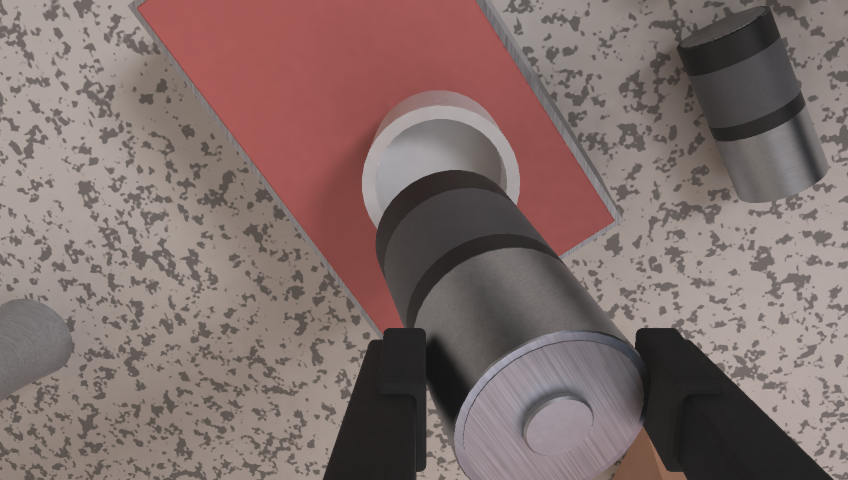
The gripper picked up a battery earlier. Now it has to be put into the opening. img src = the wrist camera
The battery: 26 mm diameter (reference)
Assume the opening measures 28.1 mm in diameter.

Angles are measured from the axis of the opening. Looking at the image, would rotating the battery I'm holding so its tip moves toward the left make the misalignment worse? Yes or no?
Yes
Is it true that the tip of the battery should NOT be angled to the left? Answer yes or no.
yes
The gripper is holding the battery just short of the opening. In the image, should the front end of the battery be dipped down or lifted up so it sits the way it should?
down
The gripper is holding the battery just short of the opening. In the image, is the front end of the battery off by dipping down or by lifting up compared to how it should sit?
up
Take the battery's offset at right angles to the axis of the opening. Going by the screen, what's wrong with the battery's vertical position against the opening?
It's low
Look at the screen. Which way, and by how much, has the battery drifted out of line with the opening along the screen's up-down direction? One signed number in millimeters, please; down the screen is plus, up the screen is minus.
+3 mm
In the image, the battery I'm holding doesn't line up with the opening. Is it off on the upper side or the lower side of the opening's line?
lower
